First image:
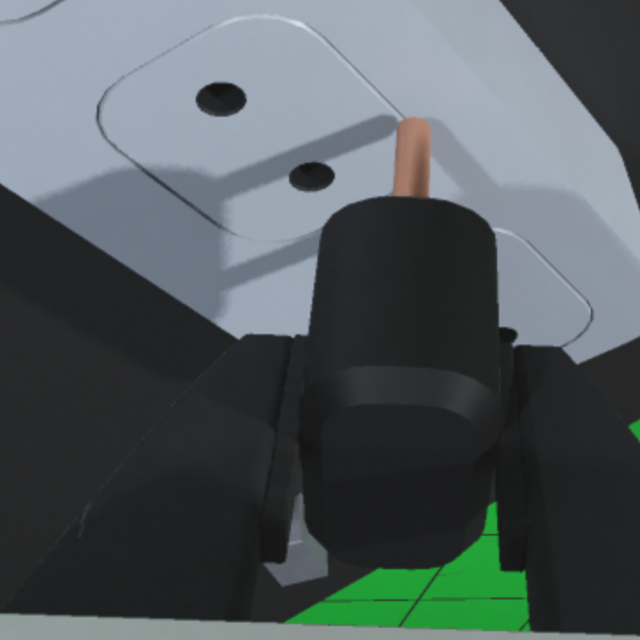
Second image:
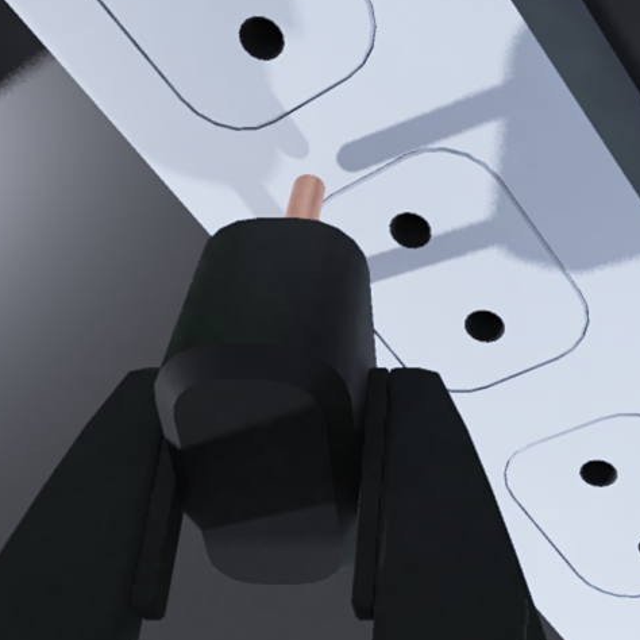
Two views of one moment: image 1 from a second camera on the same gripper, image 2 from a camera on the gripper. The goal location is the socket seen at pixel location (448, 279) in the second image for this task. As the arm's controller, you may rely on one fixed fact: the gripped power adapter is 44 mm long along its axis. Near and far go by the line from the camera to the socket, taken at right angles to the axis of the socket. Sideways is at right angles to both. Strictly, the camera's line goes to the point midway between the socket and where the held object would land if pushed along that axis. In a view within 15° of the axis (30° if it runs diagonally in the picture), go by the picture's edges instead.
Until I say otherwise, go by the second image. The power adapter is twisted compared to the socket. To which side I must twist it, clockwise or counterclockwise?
Counterclockwise
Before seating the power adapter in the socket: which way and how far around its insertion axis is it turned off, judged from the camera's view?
clockwise 34°
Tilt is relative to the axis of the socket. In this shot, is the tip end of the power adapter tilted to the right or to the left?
It's tilted to the left.
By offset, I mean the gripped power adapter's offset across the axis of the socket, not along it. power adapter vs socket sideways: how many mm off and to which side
19.4 mm, left
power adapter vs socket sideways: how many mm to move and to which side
19.4 mm, right
